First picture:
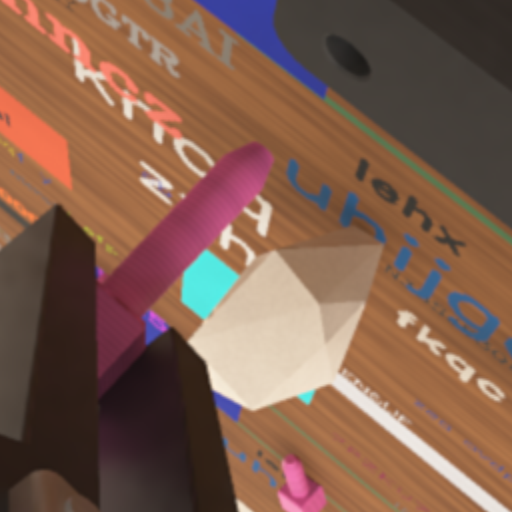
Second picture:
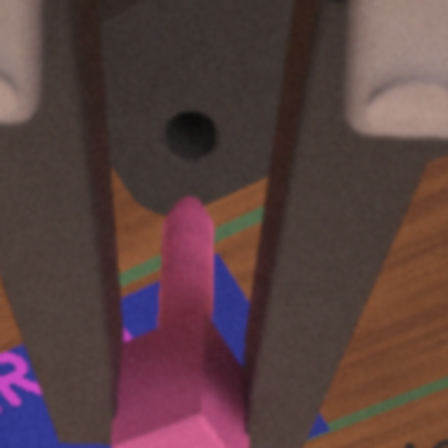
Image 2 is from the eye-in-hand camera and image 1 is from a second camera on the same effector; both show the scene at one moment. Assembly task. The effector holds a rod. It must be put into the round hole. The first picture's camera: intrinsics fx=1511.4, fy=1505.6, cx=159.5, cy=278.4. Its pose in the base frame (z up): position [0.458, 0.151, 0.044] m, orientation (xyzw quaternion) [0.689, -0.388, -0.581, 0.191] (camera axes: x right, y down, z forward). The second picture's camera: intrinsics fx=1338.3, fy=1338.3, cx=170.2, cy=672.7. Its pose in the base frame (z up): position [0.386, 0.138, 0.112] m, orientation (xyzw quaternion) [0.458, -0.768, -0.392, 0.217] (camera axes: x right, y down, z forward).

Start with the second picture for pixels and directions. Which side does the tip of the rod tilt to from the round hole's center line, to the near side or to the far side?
Near side
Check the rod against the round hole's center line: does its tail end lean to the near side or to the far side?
Far side
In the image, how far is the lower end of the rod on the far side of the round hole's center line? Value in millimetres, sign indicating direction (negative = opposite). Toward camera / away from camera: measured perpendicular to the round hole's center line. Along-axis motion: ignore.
-0.6
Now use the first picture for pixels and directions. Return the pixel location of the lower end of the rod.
[262, 151]
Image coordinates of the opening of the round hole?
[346, 58]
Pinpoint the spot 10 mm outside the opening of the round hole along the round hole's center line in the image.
[286, 122]
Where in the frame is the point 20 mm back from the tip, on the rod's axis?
[133, 287]
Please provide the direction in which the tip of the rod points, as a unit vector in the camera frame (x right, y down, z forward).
[0.67, -0.71, 0.22]
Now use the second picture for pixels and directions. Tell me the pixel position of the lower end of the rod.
[188, 209]
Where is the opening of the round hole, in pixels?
[190, 137]
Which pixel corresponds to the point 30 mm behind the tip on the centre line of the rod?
[182, 410]
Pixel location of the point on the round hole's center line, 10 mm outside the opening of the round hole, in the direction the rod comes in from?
[189, 189]
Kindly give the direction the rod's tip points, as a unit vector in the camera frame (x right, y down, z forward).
[0.03, -0.82, 0.57]
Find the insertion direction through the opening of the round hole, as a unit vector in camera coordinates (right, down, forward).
[0.03, -0.80, 0.60]
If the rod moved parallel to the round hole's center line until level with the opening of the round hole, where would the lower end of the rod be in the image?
[191, 132]
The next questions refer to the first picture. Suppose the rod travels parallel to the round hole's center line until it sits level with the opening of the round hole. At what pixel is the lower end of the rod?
[349, 57]
